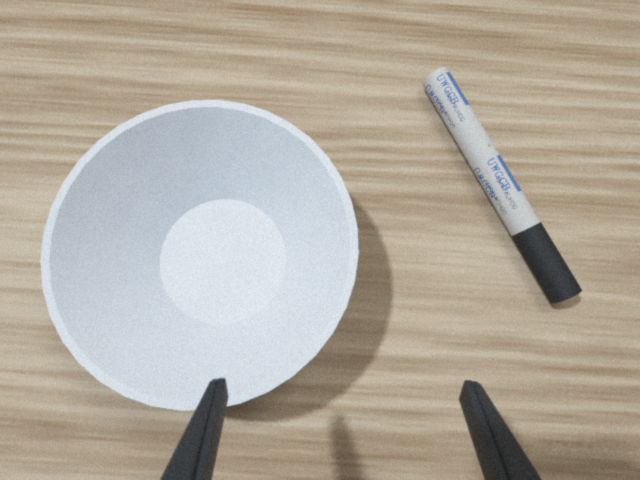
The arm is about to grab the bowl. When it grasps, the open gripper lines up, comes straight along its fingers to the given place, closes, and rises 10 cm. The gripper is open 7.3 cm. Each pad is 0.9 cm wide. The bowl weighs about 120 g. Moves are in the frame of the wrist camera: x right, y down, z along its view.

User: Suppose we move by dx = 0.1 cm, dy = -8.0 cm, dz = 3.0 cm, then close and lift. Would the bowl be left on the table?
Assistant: Yes
